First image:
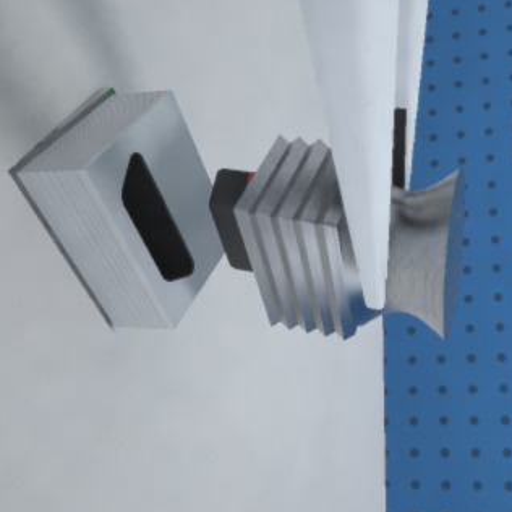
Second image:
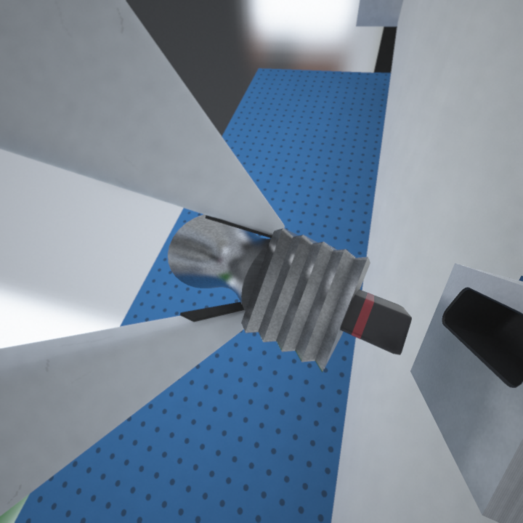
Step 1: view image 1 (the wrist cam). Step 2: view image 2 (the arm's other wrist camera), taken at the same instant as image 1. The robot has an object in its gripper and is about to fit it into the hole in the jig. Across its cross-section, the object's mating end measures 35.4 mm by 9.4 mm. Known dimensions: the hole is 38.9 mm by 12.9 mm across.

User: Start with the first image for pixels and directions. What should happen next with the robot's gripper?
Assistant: Tilt the object's back end 9° toward the top of the picture and 4° to the near side, pivoting on its leading end. Roll it 7° clockwise, as seen from its back end. Shift the object 11 mm to the near side. Then slide it straight in.

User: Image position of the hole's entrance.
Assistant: x=157, y=226

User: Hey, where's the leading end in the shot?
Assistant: x=226, y=226

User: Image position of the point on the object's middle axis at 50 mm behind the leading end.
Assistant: x=402, y=254

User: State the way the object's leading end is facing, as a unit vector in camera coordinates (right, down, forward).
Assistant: [-0.97, -0.15, 0.21]

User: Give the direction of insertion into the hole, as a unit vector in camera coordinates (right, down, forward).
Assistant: [-0.96, 0.00, 0.29]

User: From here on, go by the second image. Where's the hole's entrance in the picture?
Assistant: x=479, y=323

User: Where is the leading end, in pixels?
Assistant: x=401, y=325

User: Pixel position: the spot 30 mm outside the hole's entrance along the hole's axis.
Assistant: x=357, y=285

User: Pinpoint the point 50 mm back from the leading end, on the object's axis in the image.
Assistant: x=253, y=265

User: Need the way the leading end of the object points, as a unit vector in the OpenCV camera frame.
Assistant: [0.87, 0.35, -0.36]

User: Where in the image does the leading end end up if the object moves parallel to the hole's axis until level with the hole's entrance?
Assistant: x=454, y=343

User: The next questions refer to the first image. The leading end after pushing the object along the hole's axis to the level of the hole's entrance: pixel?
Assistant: x=182, y=227

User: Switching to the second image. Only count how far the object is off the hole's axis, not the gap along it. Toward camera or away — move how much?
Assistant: 9 mm toward the camera.
